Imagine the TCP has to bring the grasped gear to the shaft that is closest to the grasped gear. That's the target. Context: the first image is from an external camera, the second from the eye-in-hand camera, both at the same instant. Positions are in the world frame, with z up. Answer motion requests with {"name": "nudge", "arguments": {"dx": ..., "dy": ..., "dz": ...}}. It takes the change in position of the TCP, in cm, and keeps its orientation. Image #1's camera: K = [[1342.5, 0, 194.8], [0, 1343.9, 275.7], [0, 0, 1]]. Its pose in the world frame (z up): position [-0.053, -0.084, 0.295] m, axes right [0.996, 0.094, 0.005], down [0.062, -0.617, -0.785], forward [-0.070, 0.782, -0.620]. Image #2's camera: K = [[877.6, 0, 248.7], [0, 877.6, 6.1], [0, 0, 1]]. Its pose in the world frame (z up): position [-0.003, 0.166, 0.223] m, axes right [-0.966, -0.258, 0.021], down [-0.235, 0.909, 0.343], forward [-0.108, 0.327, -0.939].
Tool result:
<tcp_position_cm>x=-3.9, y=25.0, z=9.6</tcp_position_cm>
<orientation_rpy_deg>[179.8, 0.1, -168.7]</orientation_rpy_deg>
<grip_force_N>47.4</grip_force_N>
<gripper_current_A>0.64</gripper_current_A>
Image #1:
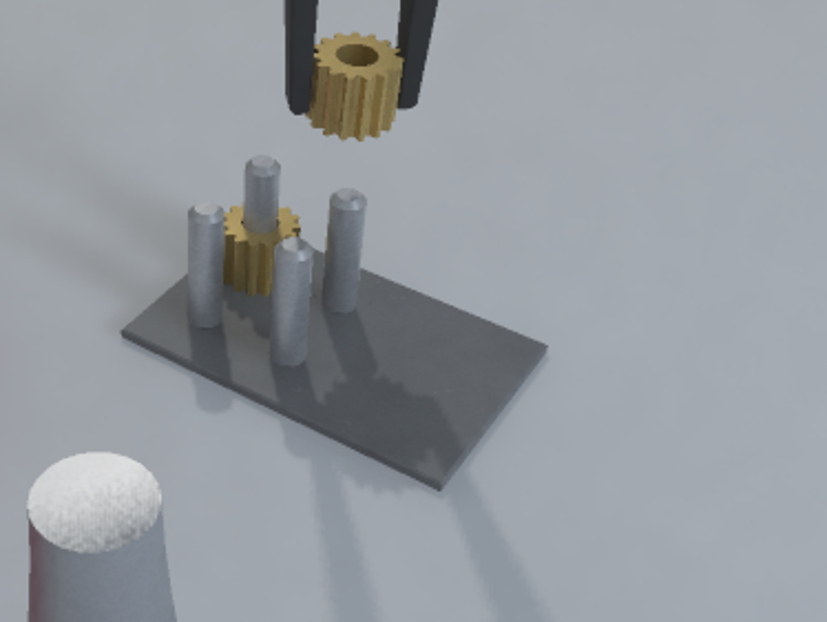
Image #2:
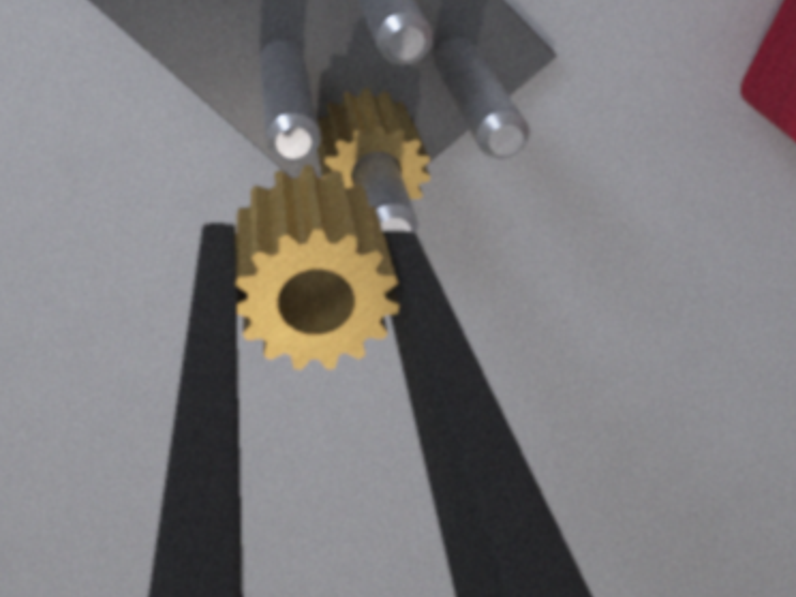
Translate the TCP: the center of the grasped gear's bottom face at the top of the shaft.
{"name": "nudge", "arguments": {"dx": 0.2, "dy": -0.3, "dz": -2.5}}
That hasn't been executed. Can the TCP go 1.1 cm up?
{"name": "nudge", "arguments": {"dx": 0.0, "dy": 0.0, "dz": 1.1}}
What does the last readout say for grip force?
47.4 N
